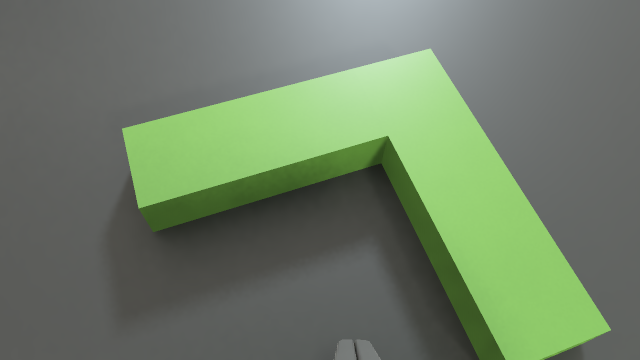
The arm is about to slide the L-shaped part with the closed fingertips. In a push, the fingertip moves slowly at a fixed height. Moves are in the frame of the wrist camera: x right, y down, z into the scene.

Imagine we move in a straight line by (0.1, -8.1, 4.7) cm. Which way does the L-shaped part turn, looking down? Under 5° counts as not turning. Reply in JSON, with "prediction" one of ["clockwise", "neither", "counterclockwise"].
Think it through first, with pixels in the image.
The push goes from (353, 346) to (346, 39).
In the image, it goes mostly up.
The center of mass is at (369, 173).
The push's line passes left of the center of mass.
Pushing up, left of the center of mass, turns it clockwise.
Answer: {"prediction": "clockwise"}
